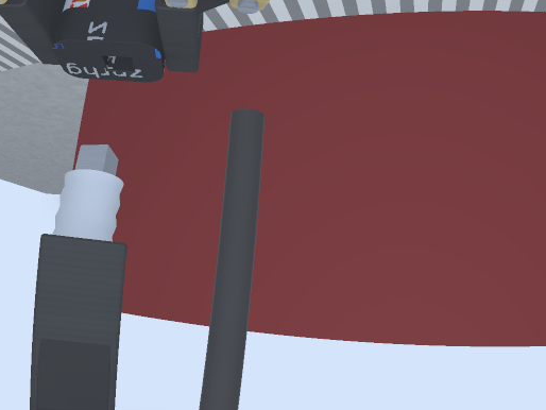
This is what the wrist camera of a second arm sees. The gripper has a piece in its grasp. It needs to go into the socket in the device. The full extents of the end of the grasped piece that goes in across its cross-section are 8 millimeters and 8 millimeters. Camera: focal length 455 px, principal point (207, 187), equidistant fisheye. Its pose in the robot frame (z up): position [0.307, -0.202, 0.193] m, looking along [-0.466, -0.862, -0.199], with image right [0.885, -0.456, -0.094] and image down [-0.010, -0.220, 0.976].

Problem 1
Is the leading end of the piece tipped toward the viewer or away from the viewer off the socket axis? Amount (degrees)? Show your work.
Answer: If it were straight, the piece would be seen about 72° from end-on
It's seen about 63° from end-on
Its rear end leans 72 - 63 = 9° toward the viewer, so its leading end points away from the viewer
Final answer: 9° away
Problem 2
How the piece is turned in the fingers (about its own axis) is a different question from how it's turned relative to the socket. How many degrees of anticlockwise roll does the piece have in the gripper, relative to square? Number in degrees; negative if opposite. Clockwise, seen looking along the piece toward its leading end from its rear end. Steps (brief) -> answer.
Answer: Across its leading end, its midline runs from (87, 152) to (113, 151)
Square in the fingers, that would run from (86, 148) to (113, 154)
So it's rolled about 27° anticlockwise
Final answer: 27
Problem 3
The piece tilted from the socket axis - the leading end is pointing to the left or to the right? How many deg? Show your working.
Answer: Leading end at (100, 151)
20 mm back along its center line: (85, 221)
If it were straight, that would be at (88, 225)
The difference has a component of 3.7 px to the left
At about 3.89 px/mm, that's 3.7 / 3.89 = 1.0 mm
Its rear end leans asin(1.0 / 20) = 3° that way, so its leading end points to the right
Final answer: 3° right
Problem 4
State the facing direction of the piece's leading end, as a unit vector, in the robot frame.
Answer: [-0.10, -0.20, -0.98]
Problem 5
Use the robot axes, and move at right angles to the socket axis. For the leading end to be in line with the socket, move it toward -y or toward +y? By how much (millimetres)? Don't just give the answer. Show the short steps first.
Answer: Move to the right ≈ 0.8 mm, along [0.73, -0.68, 0.01]
Move away from the viewer ≈ 1.7 mm, along [-0.68, -0.73, 0.06]
y: 0.8 × -0.68 + 1.7 × -0.73 = -1.8 mm
Final answer: 1.8 mm -y
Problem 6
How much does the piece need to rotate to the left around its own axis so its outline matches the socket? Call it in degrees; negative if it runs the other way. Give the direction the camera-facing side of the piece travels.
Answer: -12
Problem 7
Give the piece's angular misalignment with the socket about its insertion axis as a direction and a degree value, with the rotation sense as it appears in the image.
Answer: anticlockwise 12 deg
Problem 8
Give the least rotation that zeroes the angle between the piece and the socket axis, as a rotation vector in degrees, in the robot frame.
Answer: [9, -4, 0]
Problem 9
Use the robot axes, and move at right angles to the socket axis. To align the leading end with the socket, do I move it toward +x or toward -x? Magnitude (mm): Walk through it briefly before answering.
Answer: Move to the right ≈ 0.8 mm, along [0.73, -0.68, 0.01]
Move away from the viewer ≈ 1.7 mm, along [-0.68, -0.73, 0.06]
x: 0.8 × 0.73 + 1.7 × -0.68 = -0.6 mm
Final answer: 0.6 mm -x
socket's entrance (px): (118, 64)
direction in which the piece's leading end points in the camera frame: [0.09, -0.91, 0.41]
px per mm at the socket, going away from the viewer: 1.6
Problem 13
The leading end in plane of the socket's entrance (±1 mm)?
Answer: no
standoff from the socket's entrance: 28.1 mm
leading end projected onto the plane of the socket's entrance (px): (116, 61)
